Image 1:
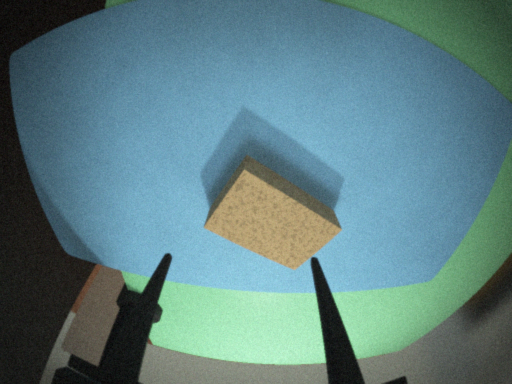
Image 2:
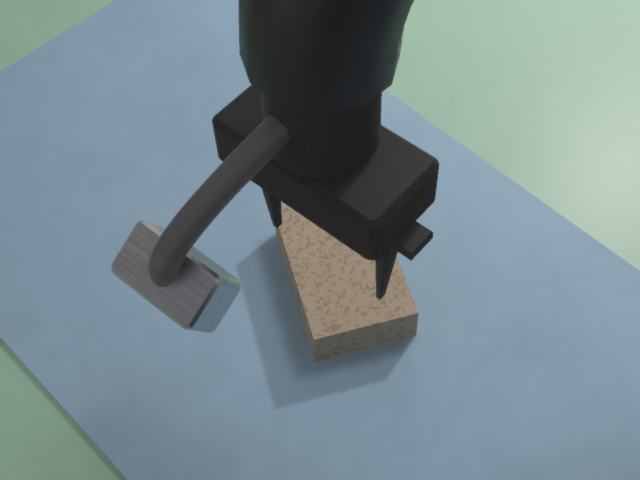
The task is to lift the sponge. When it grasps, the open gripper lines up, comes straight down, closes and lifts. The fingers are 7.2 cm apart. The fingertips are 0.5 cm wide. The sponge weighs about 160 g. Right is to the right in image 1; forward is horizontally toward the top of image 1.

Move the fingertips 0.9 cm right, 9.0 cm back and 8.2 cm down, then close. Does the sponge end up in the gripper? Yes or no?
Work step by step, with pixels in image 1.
Open fingertips: (224, 255) and (292, 256)
Their height above the table: 1.4 cm
Way in: a finger hits the sponge at (294, 265).
Answer: No
